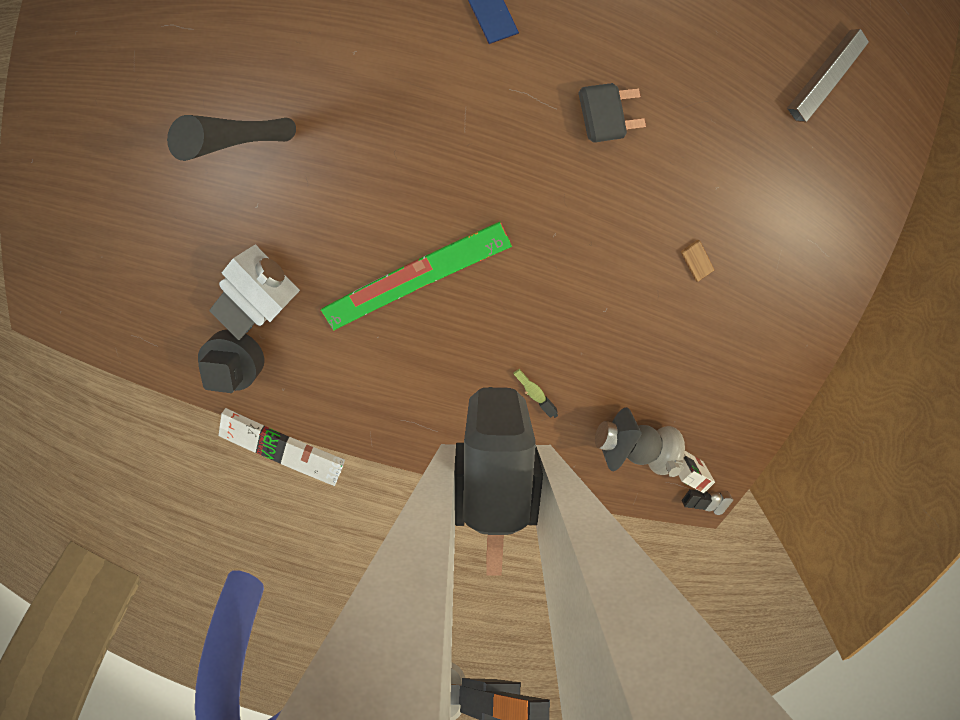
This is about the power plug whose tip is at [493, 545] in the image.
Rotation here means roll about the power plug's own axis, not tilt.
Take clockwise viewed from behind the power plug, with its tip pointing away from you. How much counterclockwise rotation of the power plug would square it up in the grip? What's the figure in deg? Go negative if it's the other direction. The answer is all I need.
+2.3
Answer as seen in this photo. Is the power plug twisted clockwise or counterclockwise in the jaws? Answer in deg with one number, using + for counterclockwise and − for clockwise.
-2.3
